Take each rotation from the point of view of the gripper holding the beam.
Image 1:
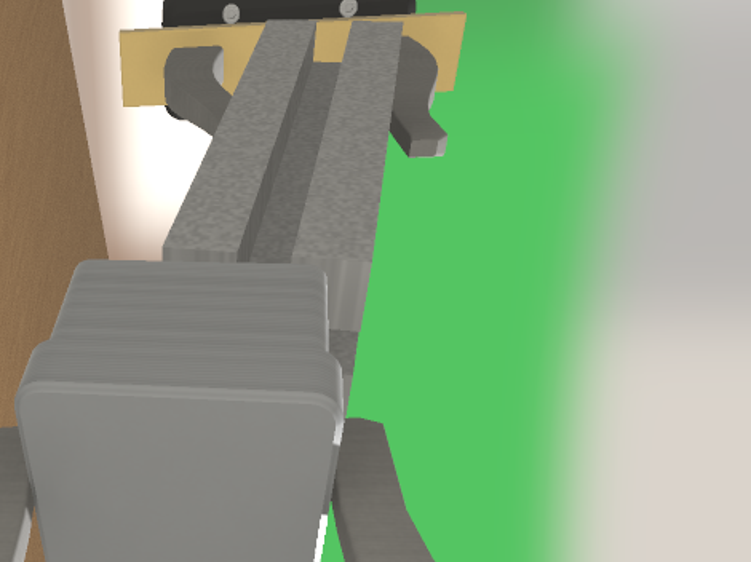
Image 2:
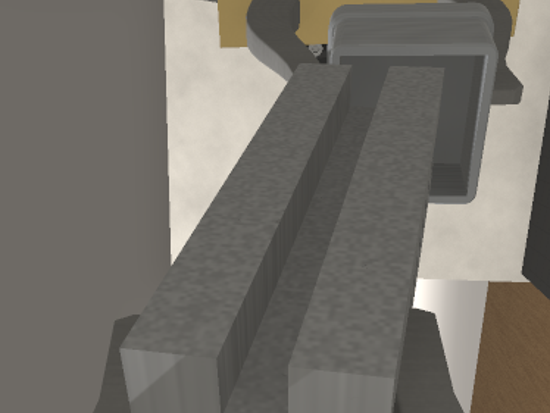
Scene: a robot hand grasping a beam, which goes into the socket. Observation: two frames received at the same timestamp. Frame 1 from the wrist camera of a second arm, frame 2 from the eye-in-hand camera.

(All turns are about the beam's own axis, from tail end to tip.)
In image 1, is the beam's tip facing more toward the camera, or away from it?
Toward
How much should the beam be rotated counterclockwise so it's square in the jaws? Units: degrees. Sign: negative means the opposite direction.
0
